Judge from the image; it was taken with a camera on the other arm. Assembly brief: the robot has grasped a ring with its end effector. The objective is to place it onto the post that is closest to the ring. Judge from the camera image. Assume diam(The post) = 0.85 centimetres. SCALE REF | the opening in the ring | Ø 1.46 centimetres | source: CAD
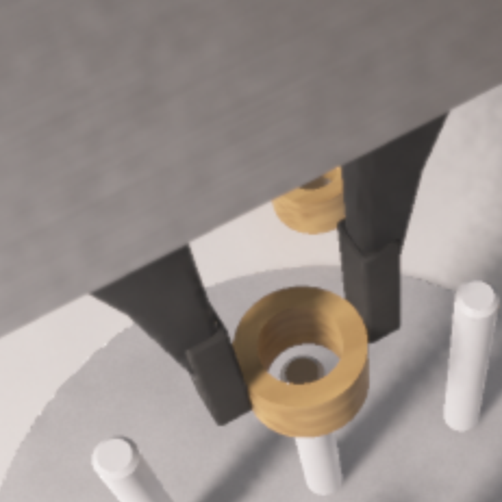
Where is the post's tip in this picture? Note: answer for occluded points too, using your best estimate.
[302, 372]

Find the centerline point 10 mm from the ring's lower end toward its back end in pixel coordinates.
[302, 356]

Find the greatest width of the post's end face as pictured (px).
34

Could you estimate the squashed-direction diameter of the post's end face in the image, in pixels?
30

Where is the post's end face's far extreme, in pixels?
[298, 358]

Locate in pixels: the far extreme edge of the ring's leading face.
[295, 325]

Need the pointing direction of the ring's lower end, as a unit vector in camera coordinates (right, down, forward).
[-0.01, 0.36, 0.93]

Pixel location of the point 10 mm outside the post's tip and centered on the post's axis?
[296, 348]

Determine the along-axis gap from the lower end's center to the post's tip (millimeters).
2

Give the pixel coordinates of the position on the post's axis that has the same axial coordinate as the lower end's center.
[301, 368]

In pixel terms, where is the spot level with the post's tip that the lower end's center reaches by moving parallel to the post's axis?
[308, 384]

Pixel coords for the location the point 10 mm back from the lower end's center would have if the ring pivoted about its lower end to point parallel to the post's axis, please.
[302, 355]

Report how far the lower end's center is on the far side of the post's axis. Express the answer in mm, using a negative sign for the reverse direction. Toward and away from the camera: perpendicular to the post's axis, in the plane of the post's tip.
-3

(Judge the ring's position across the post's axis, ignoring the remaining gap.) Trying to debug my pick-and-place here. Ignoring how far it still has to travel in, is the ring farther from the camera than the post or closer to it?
Closer

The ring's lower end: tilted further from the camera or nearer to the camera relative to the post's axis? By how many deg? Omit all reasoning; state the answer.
0°
